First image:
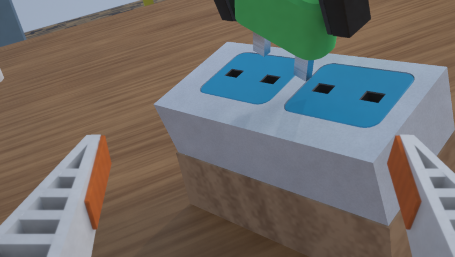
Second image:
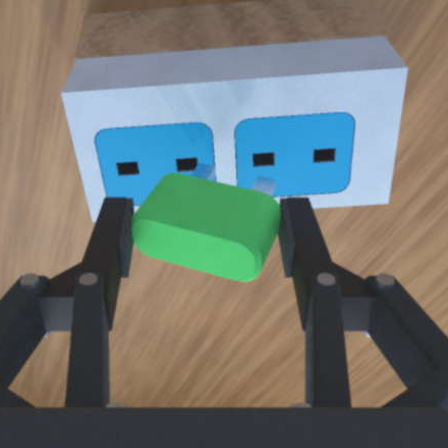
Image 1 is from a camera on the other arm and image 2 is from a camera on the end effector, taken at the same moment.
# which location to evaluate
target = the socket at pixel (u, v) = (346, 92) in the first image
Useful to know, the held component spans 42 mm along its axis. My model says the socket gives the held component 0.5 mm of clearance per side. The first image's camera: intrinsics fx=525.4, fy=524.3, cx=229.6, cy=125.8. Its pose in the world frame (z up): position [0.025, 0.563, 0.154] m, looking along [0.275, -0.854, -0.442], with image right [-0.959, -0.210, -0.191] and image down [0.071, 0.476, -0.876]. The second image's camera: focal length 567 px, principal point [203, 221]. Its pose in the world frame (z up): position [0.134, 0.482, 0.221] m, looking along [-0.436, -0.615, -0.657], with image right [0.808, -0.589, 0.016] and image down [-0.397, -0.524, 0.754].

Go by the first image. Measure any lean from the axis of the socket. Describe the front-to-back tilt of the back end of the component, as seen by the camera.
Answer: Leaning toward the camera

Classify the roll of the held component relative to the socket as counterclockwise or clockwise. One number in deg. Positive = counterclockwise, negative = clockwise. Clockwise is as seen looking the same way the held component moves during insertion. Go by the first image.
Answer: -4

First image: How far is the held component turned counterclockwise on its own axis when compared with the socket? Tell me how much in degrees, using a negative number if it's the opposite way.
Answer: -4

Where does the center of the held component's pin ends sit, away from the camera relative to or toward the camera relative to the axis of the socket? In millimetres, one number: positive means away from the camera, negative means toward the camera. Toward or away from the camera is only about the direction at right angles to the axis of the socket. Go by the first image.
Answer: 19.5

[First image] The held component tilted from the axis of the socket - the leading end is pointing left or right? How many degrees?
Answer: 17° left

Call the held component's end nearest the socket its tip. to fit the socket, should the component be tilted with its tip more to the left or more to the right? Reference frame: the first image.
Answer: right
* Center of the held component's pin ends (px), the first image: [281, 64]
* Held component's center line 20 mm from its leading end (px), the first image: [283, 25]
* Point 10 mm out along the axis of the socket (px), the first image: [341, 71]
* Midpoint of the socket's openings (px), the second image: [157, 166]
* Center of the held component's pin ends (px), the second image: [237, 174]
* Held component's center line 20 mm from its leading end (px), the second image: [217, 207]
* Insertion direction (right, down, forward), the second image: [0.00, -0.60, 0.80]
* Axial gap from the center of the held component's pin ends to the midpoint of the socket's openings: 9.6 mm
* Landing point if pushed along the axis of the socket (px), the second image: [236, 160]
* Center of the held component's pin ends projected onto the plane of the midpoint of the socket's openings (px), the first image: [287, 82]
